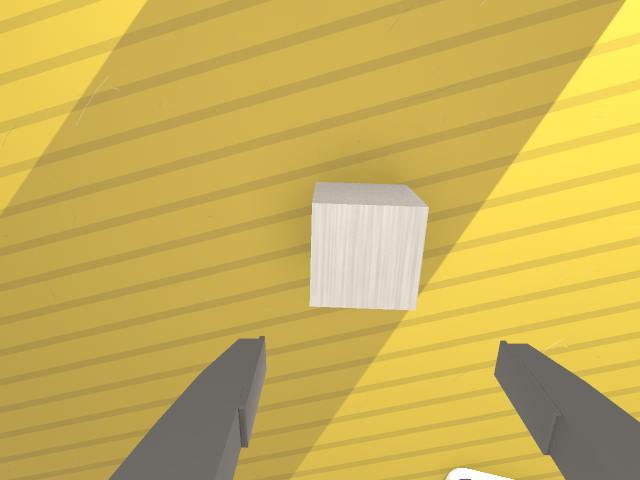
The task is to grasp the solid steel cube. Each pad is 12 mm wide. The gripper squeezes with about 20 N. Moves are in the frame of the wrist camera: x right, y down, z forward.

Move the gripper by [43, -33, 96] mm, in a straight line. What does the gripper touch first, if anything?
The solid steel cube

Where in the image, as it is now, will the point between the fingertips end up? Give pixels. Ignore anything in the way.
[432, 239]

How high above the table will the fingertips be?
16 mm
